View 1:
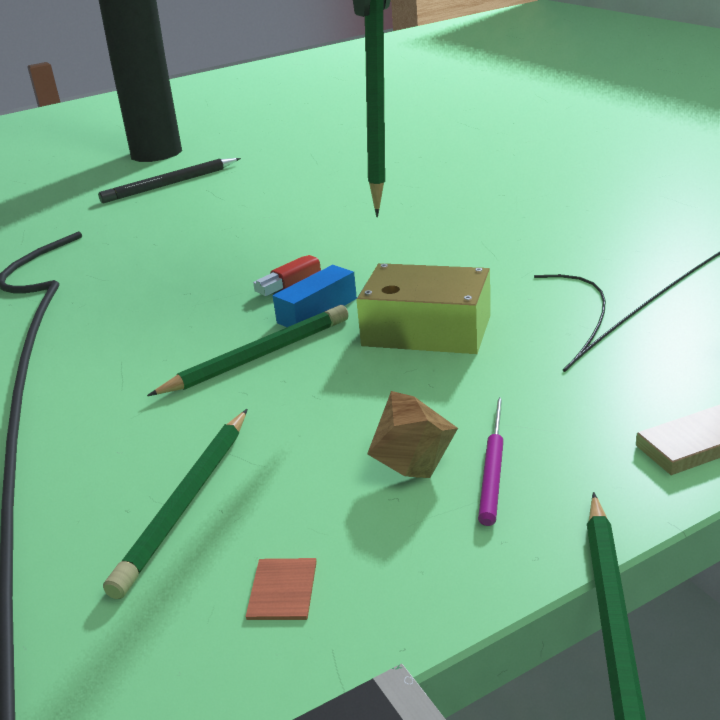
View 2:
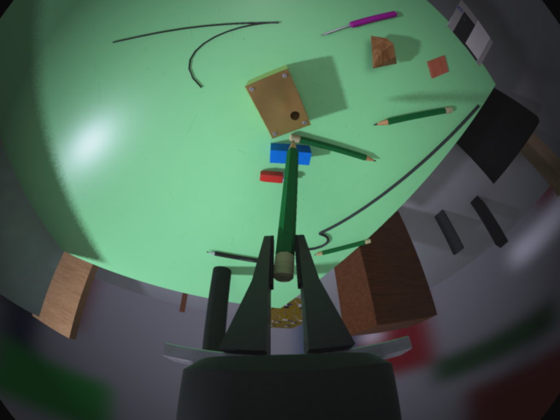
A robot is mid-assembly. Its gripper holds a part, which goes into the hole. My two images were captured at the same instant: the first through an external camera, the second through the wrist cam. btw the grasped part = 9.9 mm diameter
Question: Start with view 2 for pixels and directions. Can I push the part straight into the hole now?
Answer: No. Swing the part's tail end 6 degrees to the right, pivoting on its leading end. Move the part 6.1 mm to the right and 8.2 mm nearer to the camera. Then guide it straight in.
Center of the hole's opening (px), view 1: (390, 289)
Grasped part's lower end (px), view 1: (377, 217)
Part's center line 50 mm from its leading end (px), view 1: (375, 125)
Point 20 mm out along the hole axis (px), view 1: (388, 257)
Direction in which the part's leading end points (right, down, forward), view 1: [0.02, 0.89, 0.45]
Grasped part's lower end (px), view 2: (293, 140)
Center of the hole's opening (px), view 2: (295, 115)
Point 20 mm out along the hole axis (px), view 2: (296, 123)
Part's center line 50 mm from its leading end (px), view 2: (291, 172)
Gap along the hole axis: 40.6 mm
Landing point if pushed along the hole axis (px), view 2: (290, 123)
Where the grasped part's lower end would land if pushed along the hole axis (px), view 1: (382, 283)
